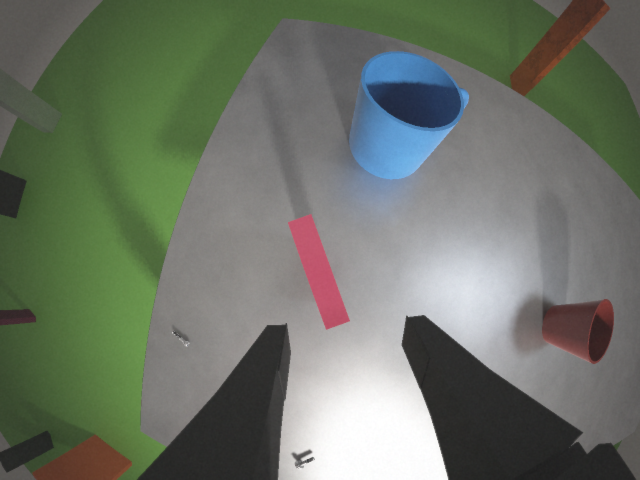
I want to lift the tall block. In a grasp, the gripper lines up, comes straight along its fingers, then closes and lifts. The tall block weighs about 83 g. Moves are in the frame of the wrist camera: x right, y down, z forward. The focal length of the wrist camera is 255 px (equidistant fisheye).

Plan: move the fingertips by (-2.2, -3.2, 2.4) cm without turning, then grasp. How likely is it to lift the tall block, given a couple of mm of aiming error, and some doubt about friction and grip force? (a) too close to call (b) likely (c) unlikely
c

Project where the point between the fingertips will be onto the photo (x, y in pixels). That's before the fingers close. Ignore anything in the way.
(298, 259)
